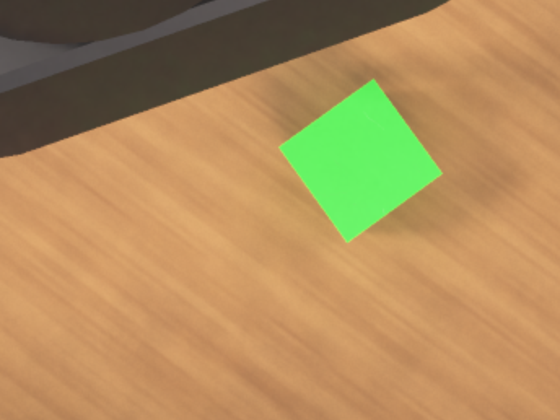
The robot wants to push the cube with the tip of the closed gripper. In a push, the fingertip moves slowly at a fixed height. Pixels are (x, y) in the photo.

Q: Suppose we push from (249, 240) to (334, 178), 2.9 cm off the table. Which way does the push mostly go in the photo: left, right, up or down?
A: right

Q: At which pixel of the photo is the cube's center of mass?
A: (360, 160)

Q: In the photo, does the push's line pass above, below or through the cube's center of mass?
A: Through it

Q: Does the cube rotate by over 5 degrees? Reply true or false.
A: false
